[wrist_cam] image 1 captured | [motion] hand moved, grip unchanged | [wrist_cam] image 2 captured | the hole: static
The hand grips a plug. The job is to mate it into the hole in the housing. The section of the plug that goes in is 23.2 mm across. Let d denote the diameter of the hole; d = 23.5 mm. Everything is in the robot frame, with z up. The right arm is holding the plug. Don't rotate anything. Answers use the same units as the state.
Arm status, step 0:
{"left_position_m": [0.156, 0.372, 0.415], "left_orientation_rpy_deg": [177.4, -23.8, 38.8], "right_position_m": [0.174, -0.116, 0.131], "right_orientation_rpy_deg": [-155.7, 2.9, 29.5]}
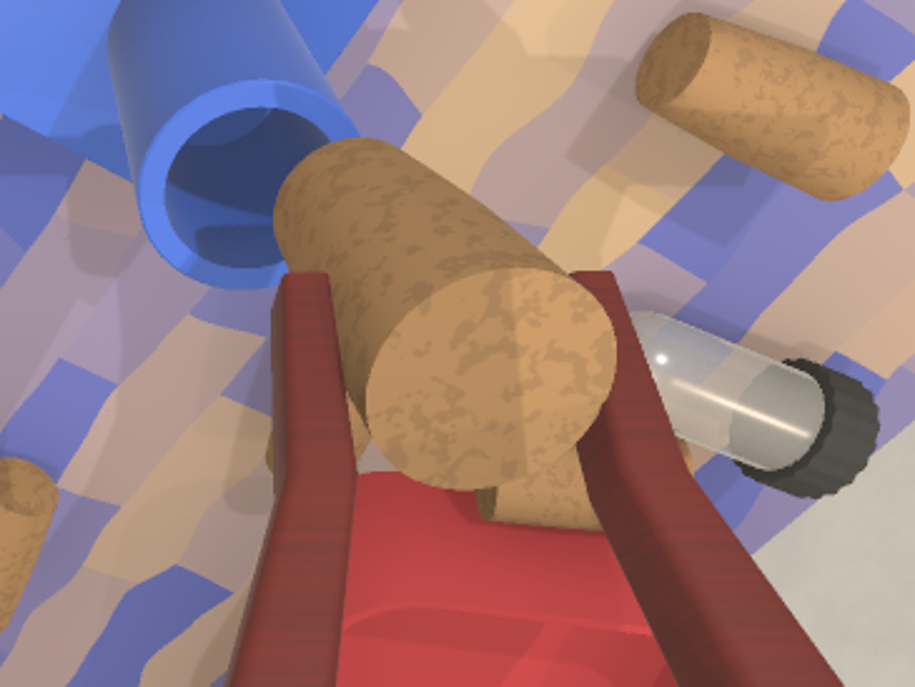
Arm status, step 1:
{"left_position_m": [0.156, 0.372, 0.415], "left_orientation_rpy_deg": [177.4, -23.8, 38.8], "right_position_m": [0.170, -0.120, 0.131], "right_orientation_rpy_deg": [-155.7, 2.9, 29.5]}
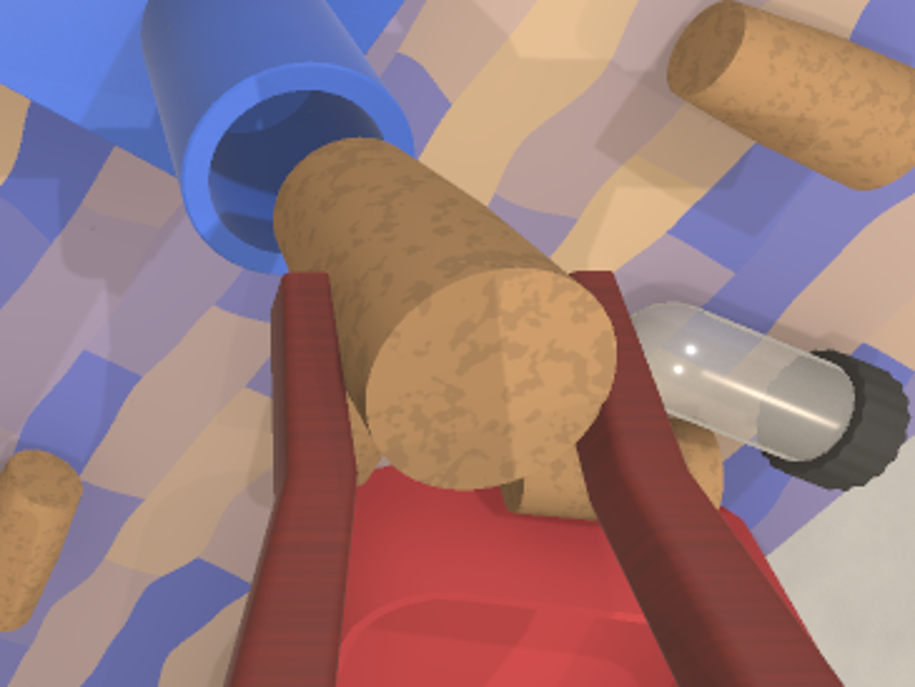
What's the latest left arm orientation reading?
[177.4, -23.8, 38.8]
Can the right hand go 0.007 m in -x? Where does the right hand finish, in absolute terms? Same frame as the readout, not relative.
[0.163, -0.120, 0.131]
